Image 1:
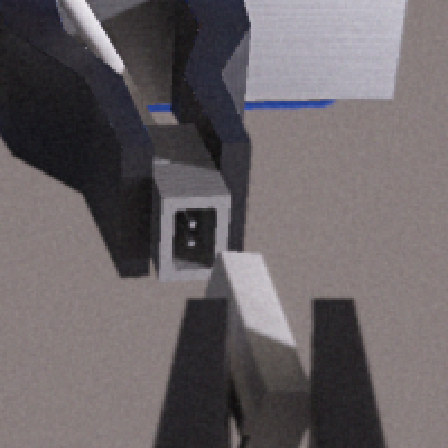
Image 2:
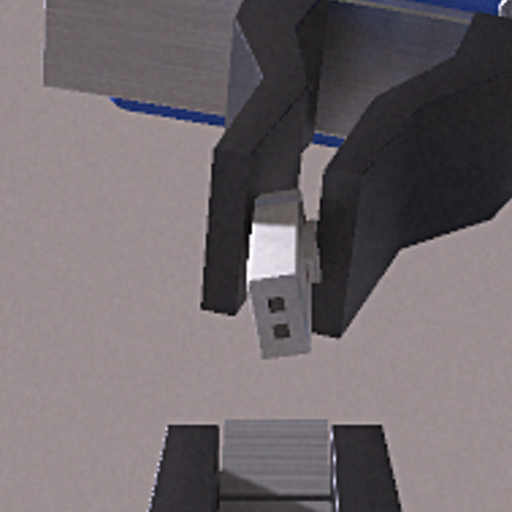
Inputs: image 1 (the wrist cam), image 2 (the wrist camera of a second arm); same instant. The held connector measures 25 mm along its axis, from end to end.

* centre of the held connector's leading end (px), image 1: (229,281)
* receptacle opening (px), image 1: (194,239)
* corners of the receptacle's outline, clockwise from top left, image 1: (174,209), (218,207), (214,268), (171,271)
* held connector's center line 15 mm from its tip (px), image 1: (258,364)
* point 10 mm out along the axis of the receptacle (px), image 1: (210,276)
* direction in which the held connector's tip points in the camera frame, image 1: [-0.24, -0.65, 0.72]
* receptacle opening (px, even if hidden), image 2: (276,476)
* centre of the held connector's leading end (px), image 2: (279,318)
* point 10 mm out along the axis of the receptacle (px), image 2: (276,415)
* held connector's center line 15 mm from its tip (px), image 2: (281,264)
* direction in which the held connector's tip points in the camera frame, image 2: [-0.02, 0.50, -0.86]
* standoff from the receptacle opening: 20.1 mm
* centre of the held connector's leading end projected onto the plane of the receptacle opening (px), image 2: (277,431)
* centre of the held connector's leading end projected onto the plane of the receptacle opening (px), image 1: (195,205)
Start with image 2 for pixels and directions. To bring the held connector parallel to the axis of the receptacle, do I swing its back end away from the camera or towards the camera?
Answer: towards
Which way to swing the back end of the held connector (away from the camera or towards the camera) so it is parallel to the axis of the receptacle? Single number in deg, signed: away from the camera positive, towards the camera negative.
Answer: -7
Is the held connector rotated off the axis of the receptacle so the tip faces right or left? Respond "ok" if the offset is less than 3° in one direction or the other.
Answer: ok
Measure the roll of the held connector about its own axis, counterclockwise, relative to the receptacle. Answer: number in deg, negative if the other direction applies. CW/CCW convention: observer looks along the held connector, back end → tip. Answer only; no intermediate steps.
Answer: -10
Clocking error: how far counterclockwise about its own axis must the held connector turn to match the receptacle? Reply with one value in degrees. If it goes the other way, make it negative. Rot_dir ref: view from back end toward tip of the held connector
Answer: +10
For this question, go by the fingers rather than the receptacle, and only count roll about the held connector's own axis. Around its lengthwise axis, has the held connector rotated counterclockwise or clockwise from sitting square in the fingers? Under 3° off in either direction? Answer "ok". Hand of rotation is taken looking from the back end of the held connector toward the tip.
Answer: clockwise
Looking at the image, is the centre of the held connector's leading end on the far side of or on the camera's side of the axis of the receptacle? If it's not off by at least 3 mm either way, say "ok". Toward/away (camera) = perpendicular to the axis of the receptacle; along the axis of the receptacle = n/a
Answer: camera's side
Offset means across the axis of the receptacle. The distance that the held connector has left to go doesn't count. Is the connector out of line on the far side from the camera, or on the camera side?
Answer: On the camera side, 5.2 mm.
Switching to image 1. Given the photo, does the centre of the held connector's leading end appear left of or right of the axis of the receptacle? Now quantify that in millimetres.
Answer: 1.9 mm right
